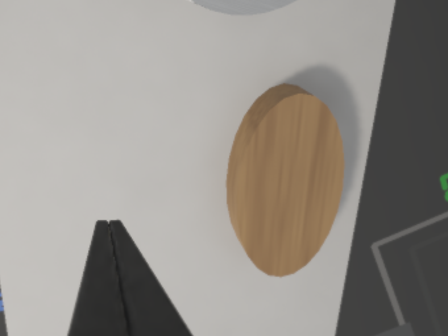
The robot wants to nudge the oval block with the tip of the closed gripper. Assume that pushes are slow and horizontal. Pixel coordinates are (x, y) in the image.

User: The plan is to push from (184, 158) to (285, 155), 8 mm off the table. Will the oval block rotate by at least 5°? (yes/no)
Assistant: yes

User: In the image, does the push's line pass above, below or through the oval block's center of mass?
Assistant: Above it

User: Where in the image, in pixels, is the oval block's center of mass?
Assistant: (282, 184)
